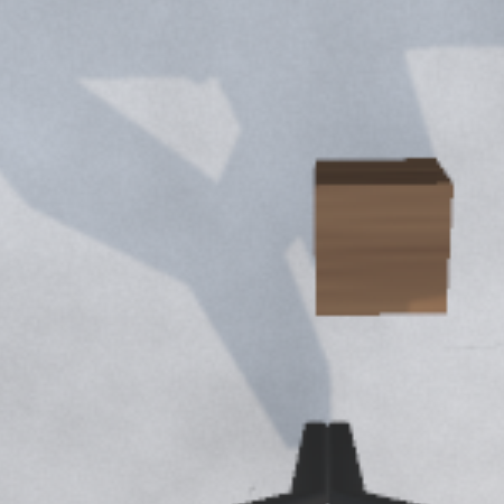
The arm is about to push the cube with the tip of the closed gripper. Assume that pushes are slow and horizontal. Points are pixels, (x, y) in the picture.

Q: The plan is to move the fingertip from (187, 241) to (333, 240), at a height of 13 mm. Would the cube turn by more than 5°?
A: No.
